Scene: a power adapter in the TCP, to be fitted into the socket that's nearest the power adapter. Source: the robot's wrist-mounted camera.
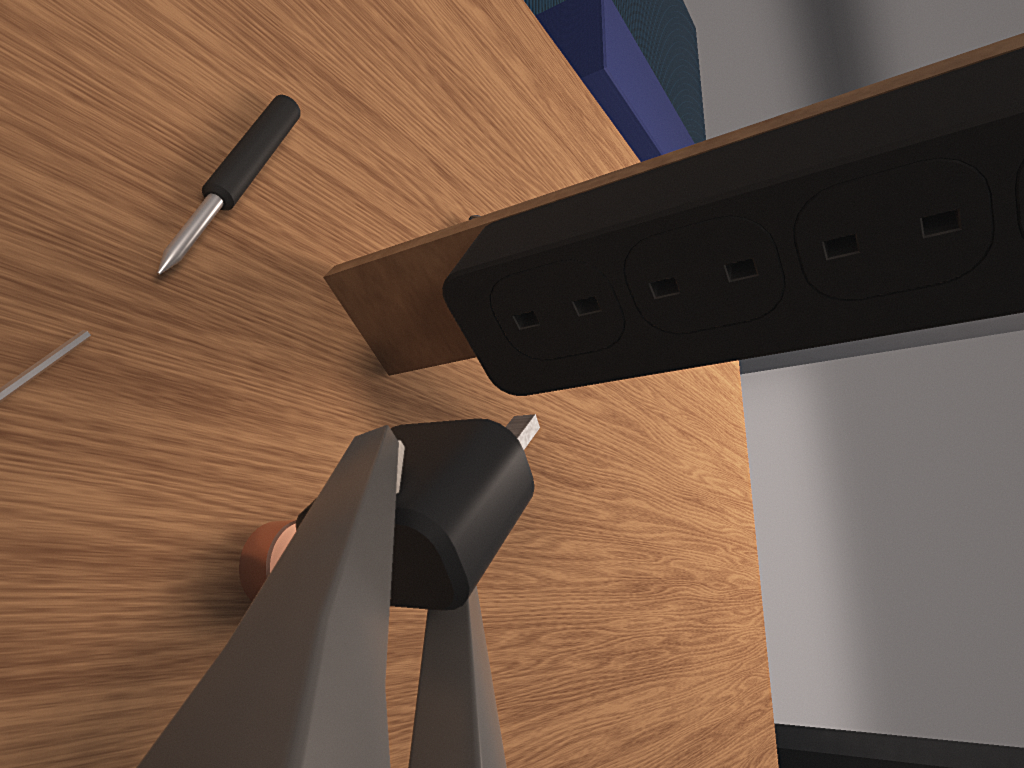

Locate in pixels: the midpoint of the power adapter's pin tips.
(491, 423)

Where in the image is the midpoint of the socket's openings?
(555, 313)

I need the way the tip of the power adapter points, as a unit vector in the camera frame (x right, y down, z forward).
[0.40, -0.45, 0.80]

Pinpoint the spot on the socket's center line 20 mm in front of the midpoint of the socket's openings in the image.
(537, 350)

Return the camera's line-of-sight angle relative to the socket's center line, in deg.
38°

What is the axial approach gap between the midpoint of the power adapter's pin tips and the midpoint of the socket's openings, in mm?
52.1 mm

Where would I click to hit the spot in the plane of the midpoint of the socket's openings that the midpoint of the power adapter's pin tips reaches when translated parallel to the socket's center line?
(545, 315)

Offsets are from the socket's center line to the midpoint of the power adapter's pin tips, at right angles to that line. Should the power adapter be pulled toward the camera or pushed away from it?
pulled

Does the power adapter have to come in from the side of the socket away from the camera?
Yes

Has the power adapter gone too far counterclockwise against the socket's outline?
No

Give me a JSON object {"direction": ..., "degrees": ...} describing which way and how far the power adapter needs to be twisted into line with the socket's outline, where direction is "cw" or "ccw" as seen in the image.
{"direction": "ccw", "degrees": 4}

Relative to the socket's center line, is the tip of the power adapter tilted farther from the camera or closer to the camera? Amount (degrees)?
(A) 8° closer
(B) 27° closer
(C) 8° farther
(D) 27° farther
C

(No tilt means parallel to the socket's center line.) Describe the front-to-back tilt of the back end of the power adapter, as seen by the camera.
Leaning toward the camera
